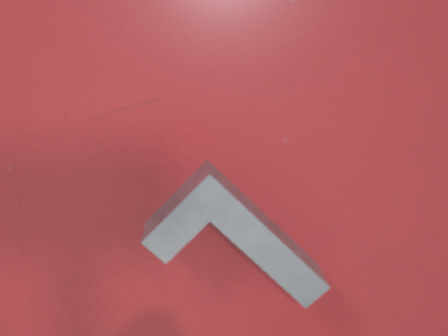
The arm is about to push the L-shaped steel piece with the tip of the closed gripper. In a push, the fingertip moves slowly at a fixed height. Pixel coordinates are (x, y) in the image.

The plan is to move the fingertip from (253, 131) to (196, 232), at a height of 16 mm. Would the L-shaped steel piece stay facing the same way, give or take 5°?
No

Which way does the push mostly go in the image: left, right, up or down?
down
